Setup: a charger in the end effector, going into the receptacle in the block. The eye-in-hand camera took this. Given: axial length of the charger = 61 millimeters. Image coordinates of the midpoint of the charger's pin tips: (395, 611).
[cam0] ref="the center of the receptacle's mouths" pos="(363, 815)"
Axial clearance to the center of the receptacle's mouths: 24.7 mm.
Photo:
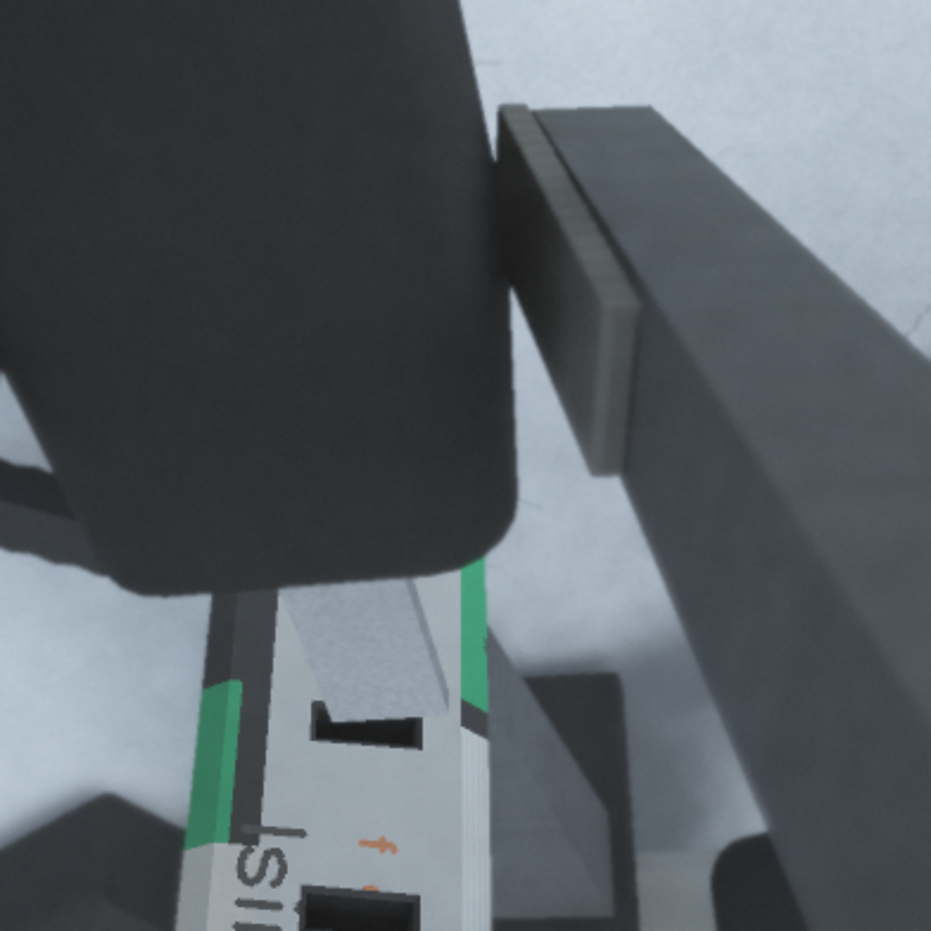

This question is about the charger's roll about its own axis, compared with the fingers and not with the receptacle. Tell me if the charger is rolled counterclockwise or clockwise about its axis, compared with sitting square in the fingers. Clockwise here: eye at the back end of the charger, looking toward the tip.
clockwise
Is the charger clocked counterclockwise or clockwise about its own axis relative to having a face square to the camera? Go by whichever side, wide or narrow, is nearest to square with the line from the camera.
clockwise
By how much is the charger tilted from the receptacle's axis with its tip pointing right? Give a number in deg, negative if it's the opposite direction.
16
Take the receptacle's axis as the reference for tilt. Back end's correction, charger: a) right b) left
a
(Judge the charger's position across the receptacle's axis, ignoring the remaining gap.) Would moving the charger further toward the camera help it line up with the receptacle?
Yes
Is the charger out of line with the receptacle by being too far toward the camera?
No
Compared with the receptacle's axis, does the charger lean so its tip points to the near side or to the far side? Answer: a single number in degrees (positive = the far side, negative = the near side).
-7
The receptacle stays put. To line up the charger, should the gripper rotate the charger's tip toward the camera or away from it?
Rotate the tip 7° away from the camera.
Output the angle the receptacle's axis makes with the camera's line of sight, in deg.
21
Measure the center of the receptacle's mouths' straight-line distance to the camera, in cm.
11.8 cm
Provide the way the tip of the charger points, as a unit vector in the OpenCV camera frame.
[0.26, 0.75, 0.61]
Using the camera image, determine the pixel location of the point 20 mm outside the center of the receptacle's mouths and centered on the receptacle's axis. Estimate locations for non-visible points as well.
(380, 687)
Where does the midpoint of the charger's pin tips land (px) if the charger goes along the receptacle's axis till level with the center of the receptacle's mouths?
(371, 779)
